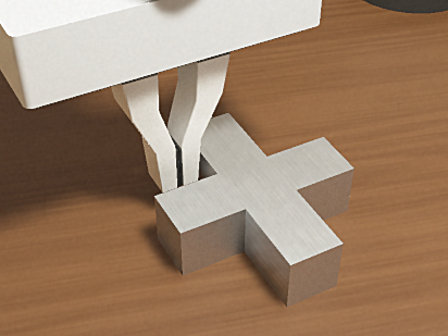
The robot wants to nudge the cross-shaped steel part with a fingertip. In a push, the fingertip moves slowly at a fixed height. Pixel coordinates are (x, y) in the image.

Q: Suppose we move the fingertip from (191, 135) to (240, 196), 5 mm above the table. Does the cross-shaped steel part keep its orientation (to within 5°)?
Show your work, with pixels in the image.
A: In the image, it goes mostly down.
The center of mass is at (255, 203). Projected to the push's height, it's at (255, 216).
The push's line passes through the center of mass.
Pushing down, through the center of mass, slides it with almost no turn.
Answer: Yes
